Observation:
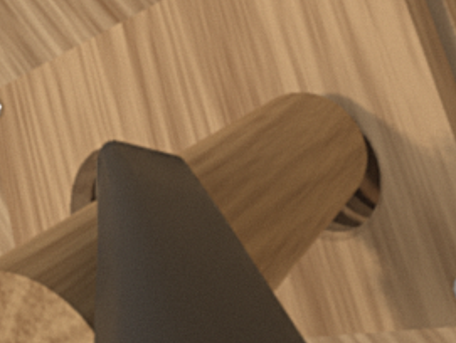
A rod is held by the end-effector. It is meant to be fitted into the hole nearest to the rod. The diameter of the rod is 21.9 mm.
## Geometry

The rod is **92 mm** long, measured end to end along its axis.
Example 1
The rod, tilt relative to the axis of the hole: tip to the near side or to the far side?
Far side

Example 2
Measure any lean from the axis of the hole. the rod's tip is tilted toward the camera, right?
no

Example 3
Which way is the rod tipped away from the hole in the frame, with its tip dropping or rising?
rising

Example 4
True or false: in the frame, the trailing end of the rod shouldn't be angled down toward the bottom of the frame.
True

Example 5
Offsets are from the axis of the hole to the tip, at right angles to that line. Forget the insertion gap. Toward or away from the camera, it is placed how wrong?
Too much toward the camera

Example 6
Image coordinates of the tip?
[304, 151]

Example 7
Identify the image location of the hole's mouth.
[322, 172]

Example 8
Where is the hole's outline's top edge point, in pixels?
[307, 114]

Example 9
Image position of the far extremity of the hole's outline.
[276, 181]

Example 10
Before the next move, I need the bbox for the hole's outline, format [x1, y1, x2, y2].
[274, 113, 376, 233]

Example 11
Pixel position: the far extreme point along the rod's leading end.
[251, 165]

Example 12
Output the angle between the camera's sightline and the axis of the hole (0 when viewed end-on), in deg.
36

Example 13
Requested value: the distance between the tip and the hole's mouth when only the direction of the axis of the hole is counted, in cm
0.87

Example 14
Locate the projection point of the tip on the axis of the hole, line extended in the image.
[295, 178]

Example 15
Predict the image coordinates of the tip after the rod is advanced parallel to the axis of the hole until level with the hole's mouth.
[332, 146]

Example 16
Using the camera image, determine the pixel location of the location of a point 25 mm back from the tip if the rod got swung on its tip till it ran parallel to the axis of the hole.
[213, 168]
